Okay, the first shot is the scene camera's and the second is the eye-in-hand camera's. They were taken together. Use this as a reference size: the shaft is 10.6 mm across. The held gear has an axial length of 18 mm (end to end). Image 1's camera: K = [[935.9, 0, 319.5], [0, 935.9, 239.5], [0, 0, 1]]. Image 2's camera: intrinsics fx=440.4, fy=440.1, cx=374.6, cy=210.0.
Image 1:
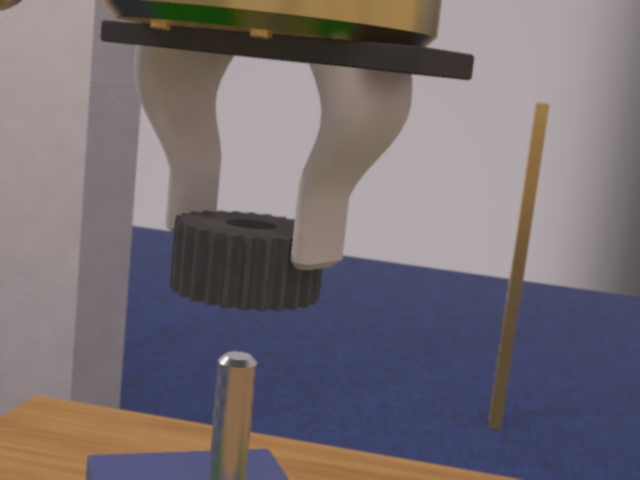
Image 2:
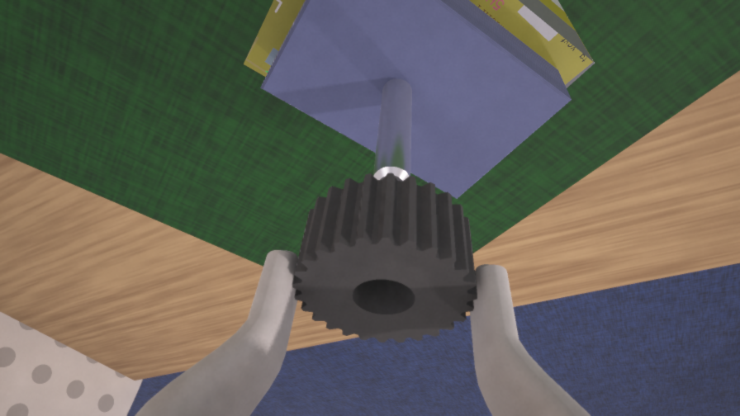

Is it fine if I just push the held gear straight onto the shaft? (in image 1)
Yes. It's lined up and straight, so push it straight on.
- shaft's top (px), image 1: [238, 355]
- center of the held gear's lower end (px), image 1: [244, 291]
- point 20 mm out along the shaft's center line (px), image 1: [245, 284]
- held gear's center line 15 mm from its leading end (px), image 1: [250, 236]
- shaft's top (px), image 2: [391, 185]
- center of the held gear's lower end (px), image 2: [387, 234]
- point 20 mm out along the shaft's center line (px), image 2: [387, 240]
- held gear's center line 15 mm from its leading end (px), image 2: [384, 284]
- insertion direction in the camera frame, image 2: [0.07, -0.71, 0.70]
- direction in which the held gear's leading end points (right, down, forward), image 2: [0.07, -0.71, 0.70]
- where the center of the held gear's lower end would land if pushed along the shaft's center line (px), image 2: [390, 185]
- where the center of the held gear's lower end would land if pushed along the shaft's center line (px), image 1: [238, 355]
